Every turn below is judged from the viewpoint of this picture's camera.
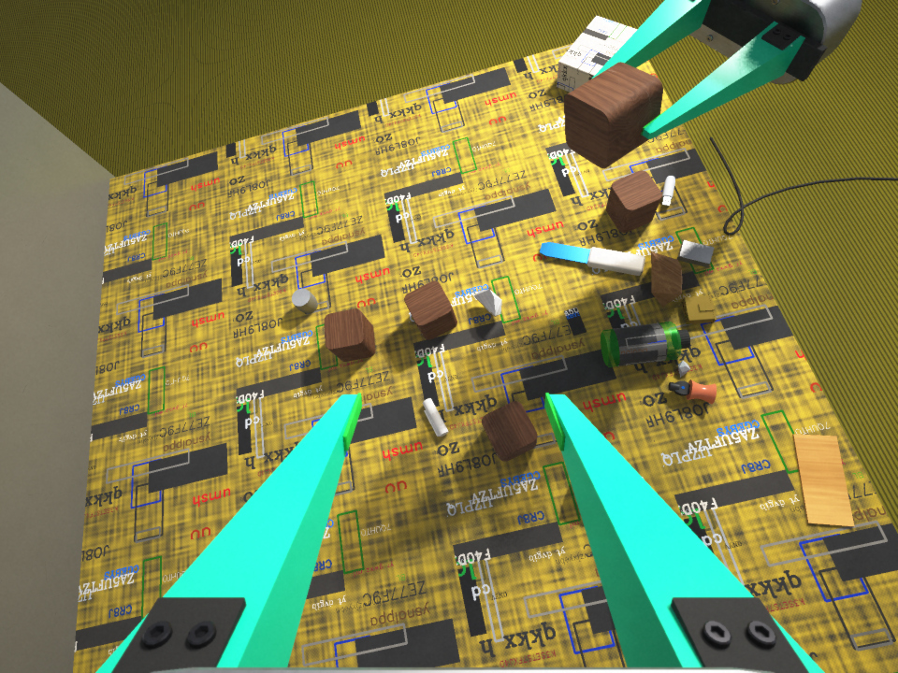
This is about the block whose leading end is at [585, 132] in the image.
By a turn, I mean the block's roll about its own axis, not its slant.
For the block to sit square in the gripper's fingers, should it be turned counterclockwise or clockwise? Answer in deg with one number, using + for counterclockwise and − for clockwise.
-12.8

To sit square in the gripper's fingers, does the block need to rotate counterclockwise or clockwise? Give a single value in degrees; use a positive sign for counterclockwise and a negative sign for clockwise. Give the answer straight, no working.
-12.8
